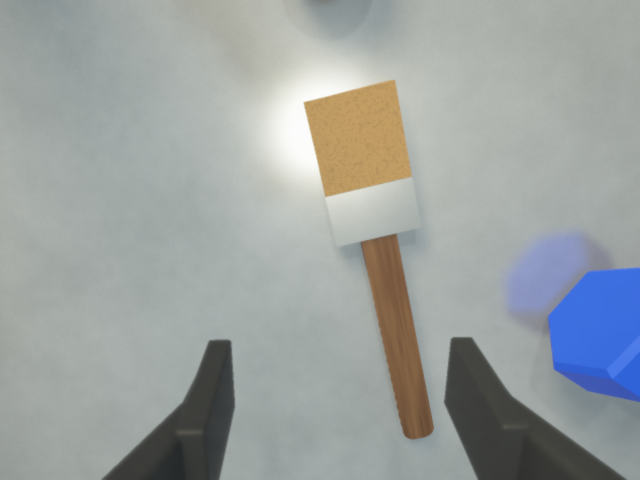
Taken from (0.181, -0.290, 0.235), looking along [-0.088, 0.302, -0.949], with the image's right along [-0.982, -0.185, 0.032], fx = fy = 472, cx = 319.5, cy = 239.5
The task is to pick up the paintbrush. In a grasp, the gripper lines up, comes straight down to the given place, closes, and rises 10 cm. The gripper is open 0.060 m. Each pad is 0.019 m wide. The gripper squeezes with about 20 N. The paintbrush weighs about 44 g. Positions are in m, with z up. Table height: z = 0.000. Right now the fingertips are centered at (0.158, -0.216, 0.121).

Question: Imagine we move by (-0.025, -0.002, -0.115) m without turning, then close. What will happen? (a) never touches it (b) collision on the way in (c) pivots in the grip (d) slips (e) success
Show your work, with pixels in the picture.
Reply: Open fingertips: (314, 247) and (430, 247)
Their height above the table: 0.006 m
Way in: clear.
The fingers overlap it by 0.007 m from their tips.
Width at the pads: 0.035 m
Once gripped, the pads press on it about 10° from head-on.
Weight: about 44 g
Center of mass: (380, 247), 0.005 m horizontally from the middle of where it's gripped
The pads can hold that.
Answer: e

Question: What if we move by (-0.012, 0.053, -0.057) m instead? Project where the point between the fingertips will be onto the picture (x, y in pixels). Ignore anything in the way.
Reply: (333, 404)

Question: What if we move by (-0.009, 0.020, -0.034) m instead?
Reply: (348, 368)
